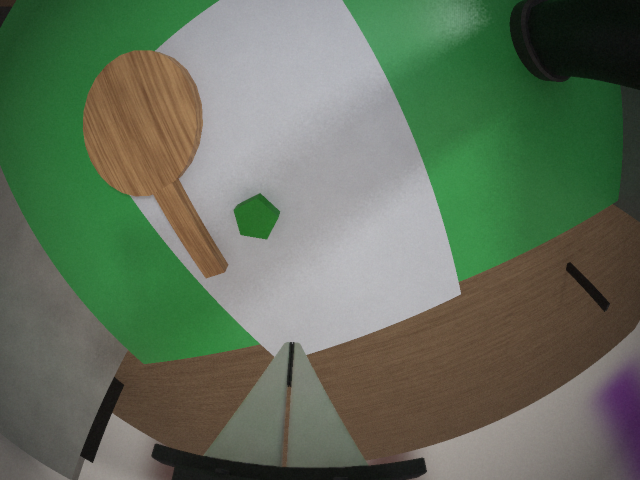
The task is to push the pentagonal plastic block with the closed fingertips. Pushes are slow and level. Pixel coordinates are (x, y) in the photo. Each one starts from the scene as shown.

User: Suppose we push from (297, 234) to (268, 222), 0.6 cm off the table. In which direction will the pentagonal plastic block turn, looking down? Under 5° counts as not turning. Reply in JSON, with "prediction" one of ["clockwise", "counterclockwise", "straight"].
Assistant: {"prediction": "straight"}

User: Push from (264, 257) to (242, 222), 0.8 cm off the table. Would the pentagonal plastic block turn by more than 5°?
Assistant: Yes.

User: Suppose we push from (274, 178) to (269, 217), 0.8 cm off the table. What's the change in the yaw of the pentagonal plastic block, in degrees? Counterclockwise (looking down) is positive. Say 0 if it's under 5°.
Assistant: -22

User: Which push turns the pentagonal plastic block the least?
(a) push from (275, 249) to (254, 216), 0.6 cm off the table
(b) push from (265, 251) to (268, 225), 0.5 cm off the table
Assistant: (a)
